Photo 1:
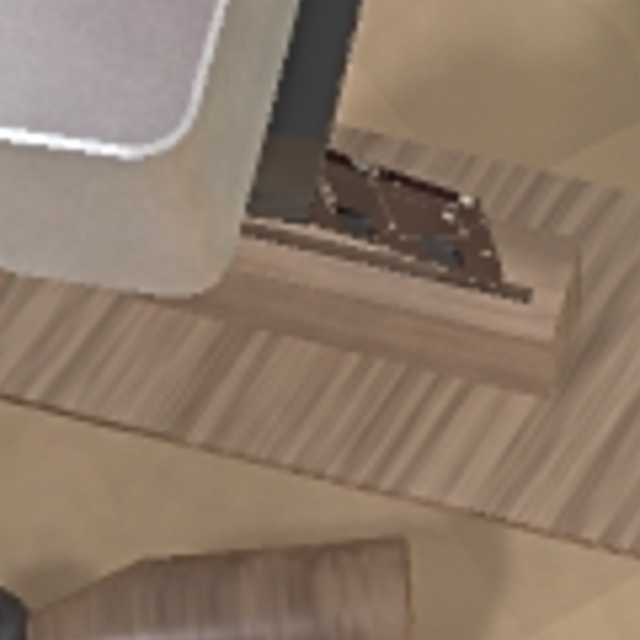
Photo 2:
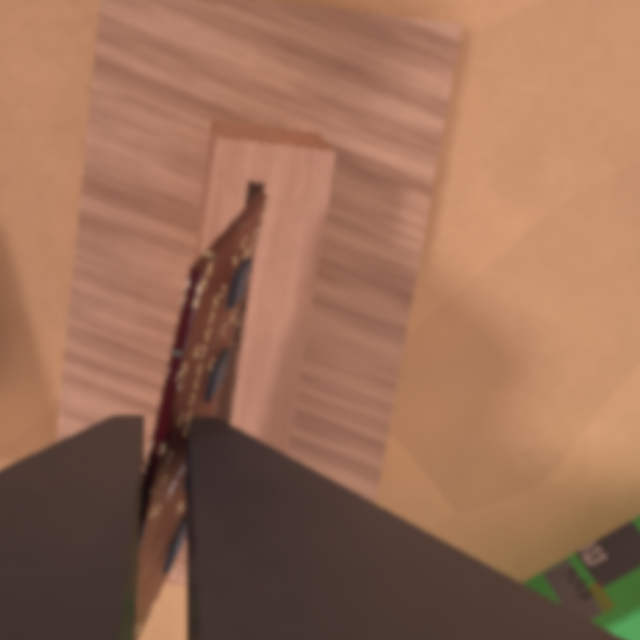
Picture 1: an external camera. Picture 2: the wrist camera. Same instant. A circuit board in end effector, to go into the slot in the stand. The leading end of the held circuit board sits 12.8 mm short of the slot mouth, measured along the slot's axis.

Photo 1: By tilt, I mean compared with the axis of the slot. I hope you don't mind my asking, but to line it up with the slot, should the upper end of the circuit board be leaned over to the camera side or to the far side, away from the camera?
Far side
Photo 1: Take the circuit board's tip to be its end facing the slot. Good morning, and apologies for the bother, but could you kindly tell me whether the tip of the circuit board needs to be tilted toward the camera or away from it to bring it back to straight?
Toward
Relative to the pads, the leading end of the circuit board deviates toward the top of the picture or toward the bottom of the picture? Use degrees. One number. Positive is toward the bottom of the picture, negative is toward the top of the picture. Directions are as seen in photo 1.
-14.5
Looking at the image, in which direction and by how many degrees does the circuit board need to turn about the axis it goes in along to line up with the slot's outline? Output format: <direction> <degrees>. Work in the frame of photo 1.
counterclockwise 5.3
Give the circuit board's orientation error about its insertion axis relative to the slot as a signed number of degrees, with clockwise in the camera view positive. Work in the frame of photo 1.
5.3°
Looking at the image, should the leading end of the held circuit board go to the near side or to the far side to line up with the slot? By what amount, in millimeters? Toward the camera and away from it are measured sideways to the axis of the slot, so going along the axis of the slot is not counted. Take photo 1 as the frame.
far side, 2 mm
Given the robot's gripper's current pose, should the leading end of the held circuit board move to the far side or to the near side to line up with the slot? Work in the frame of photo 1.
far side
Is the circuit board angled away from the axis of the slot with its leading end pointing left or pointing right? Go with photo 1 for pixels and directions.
right
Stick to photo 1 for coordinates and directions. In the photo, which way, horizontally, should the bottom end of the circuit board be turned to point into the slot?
Left
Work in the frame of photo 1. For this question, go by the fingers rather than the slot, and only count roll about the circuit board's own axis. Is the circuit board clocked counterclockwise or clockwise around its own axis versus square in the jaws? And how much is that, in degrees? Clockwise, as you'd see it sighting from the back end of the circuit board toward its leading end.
clockwise, 10.8°
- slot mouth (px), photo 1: (348, 252)
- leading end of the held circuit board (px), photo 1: (323, 223)
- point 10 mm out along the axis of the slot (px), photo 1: (342, 220)
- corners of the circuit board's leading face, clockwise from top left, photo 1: (154, 160), (499, 278), (496, 287), (150, 170)
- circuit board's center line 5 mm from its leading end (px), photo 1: (318, 214)
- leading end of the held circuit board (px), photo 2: (220, 373)
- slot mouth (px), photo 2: (232, 356)
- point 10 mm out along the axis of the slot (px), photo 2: (235, 379)
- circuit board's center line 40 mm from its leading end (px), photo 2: (149, 495)
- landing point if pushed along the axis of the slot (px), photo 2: (217, 343)
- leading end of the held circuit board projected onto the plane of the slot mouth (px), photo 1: (331, 264)
